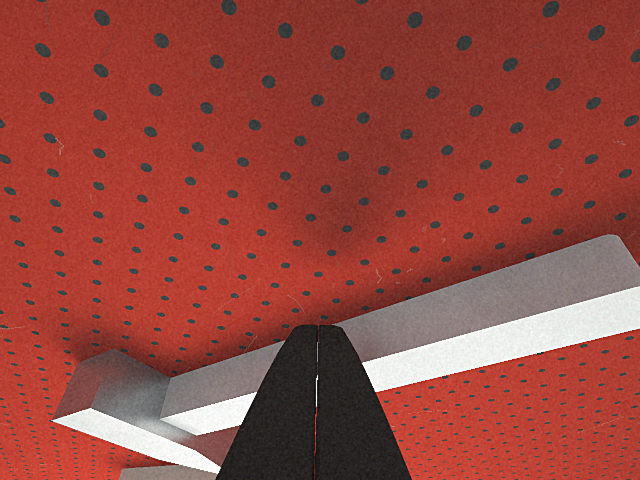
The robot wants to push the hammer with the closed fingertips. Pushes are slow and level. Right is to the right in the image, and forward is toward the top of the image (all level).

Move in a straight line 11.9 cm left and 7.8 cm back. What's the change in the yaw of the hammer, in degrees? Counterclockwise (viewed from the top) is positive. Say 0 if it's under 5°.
45
